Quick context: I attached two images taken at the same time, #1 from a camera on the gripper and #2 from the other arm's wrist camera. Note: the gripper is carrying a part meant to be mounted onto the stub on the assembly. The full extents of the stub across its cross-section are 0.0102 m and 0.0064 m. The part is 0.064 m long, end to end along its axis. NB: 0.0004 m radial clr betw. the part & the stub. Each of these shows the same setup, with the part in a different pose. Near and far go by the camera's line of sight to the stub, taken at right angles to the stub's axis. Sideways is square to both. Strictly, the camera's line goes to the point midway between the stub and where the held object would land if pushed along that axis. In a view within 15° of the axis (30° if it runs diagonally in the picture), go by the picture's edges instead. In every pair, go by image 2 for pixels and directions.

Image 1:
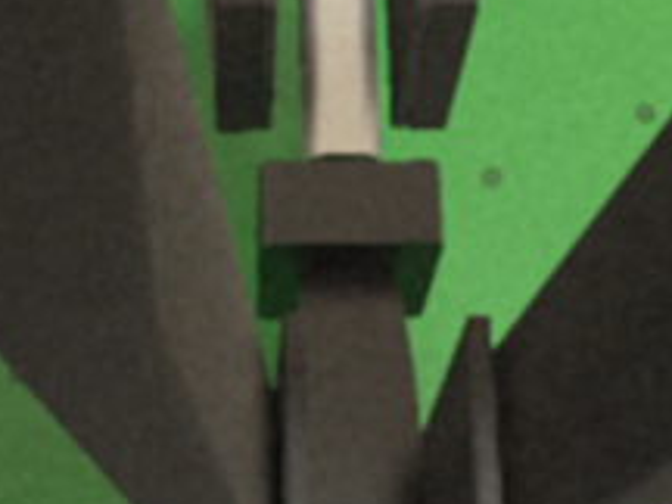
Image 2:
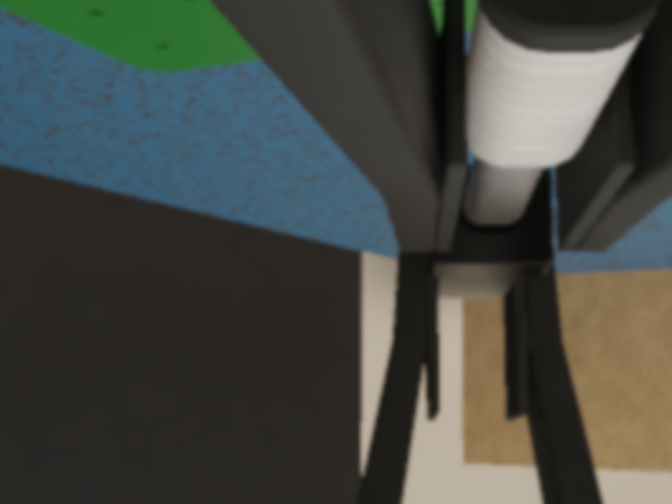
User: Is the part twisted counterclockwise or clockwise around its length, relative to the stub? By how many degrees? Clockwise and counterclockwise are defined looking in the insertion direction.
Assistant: 0.0 deg

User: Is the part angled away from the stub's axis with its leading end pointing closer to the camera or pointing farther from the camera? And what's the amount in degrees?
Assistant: 0.0 deg

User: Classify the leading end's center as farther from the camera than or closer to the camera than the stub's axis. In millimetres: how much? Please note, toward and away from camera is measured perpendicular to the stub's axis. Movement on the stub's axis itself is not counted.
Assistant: 0 mm

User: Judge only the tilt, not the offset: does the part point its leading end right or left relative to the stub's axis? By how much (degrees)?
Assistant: 0.0 deg

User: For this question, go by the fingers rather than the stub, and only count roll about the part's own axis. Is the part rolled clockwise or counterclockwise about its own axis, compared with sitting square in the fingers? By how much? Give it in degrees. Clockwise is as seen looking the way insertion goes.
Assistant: 0.0 deg

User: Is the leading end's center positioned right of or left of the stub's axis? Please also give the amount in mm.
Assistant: 0 mm

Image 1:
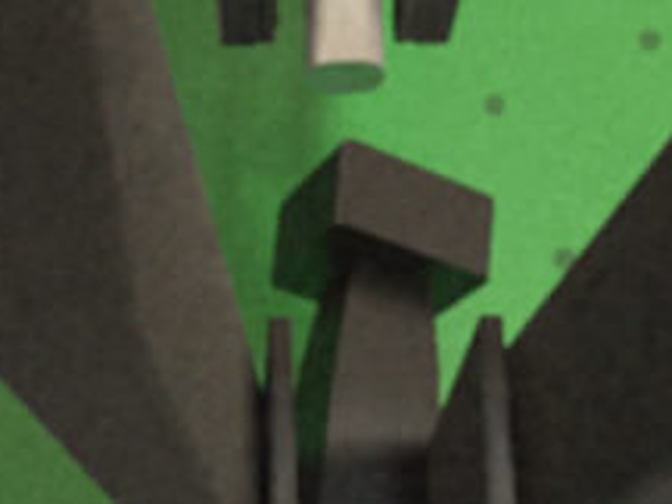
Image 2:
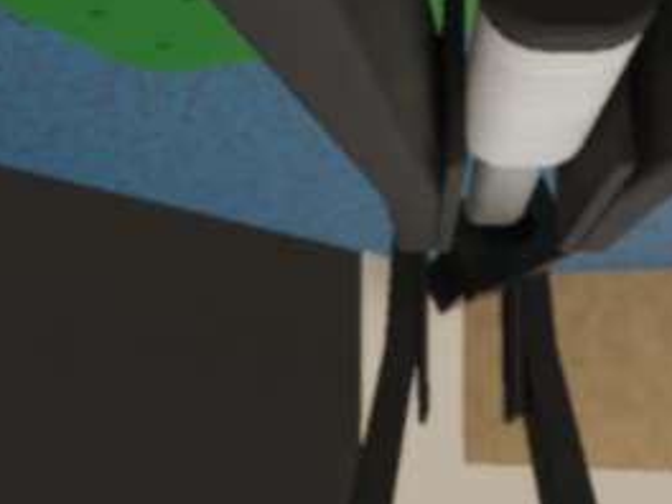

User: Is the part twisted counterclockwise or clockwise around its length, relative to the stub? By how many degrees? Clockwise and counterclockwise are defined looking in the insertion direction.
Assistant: 25.2 deg clockwise

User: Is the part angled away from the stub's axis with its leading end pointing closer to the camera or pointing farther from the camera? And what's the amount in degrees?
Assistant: 2.8 deg farther

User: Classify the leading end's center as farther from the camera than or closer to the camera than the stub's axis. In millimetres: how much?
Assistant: 2 mm farther

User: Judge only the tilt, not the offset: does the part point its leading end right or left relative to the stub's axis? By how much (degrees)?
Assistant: 6.2 deg right

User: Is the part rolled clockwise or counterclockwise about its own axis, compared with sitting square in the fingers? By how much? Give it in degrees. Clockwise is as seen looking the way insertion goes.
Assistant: 25.2 deg clockwise

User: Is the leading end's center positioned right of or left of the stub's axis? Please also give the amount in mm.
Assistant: 4 mm right

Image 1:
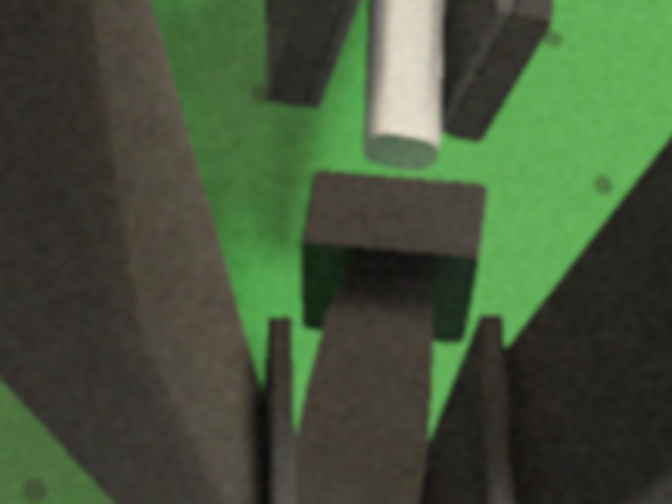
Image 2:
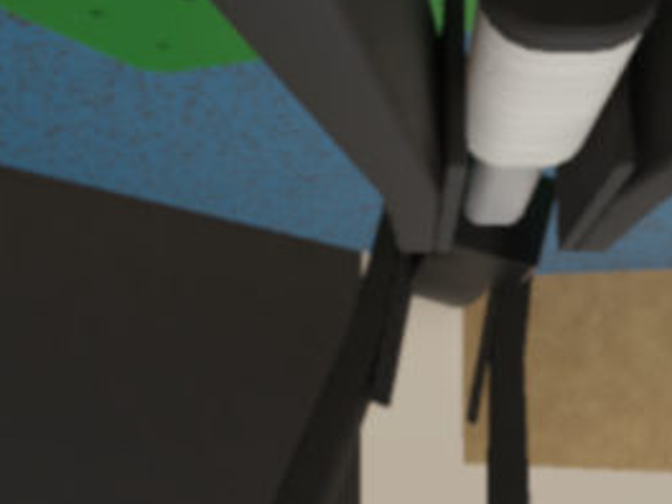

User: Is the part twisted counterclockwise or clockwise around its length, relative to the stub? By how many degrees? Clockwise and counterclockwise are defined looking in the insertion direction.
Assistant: 16.1 deg counterclockwise

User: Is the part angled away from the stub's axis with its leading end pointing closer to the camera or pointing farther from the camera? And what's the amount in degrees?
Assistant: 4.4 deg farther

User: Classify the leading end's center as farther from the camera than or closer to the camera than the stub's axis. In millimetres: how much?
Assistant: 3 mm farther

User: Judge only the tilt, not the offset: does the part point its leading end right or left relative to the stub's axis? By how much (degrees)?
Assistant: 5.4 deg right

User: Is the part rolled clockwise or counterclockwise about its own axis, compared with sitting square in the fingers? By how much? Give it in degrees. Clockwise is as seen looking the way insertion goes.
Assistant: 4.4 deg counterclockwise

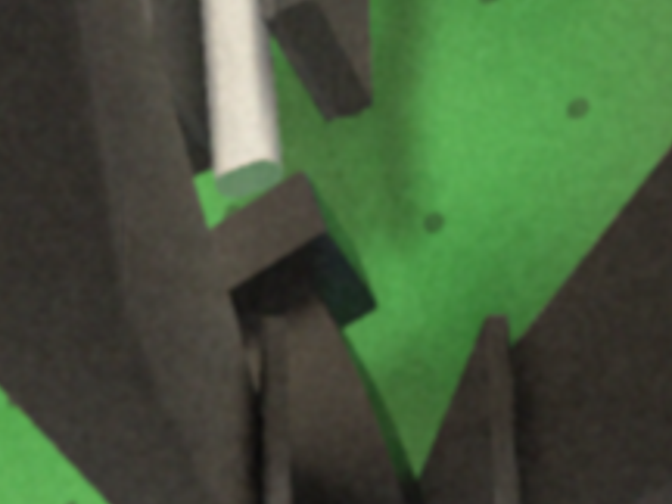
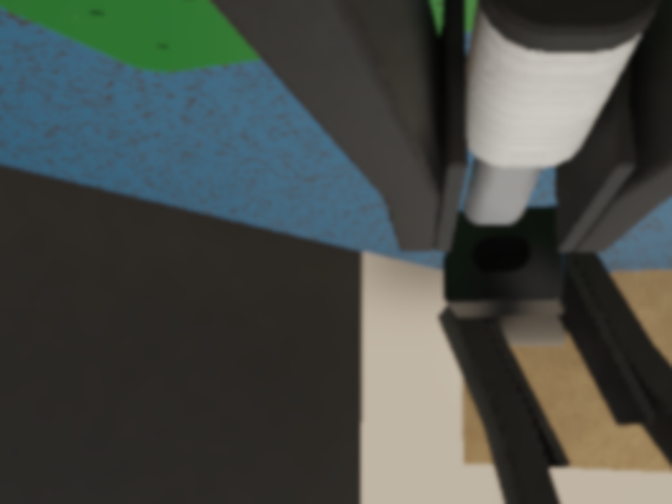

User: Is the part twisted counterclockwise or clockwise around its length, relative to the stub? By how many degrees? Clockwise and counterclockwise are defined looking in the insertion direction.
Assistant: 1.2 deg counterclockwise

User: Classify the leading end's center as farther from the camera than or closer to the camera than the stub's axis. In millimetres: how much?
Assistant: 3 mm closer

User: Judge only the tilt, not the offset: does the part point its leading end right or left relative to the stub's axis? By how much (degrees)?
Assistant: 15.0 deg left

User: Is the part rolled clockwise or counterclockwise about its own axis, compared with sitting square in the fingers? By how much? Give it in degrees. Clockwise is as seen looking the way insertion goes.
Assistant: 29.7 deg counterclockwise

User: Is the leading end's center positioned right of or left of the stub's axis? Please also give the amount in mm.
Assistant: 4 mm right

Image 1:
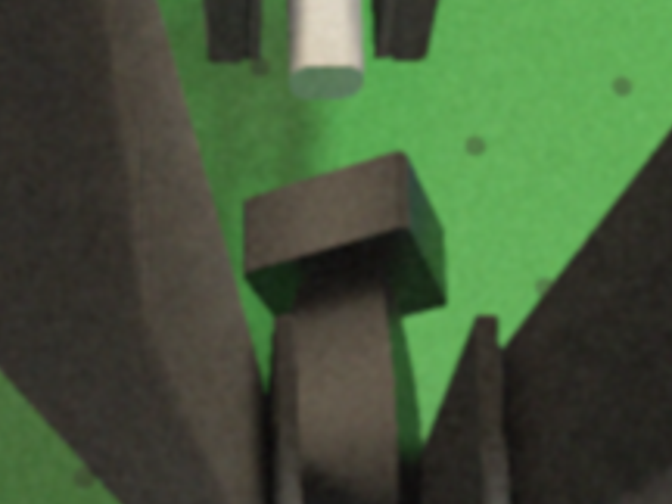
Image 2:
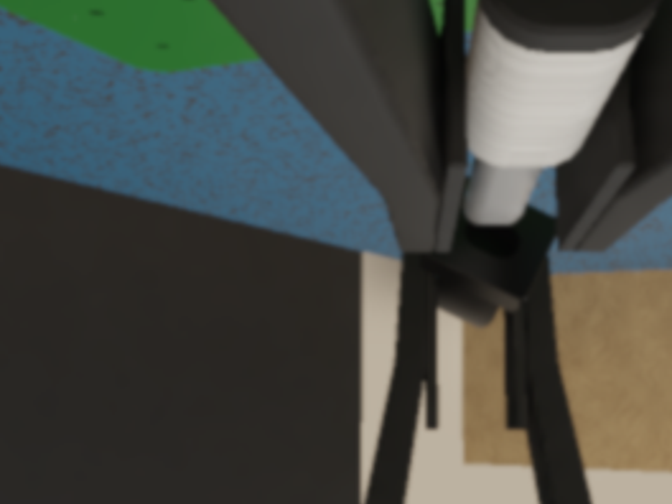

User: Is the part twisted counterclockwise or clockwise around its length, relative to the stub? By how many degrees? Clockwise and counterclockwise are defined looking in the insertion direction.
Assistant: 26.3 deg counterclockwise

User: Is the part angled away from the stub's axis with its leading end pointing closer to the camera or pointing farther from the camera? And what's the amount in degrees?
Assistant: 2.3 deg farther

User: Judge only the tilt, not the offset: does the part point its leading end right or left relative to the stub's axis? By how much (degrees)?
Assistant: 0.5 deg right

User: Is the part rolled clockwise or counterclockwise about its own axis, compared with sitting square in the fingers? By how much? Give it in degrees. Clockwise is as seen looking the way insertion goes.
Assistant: 26.3 deg counterclockwise

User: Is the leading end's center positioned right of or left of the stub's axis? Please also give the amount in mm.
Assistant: 2 mm right
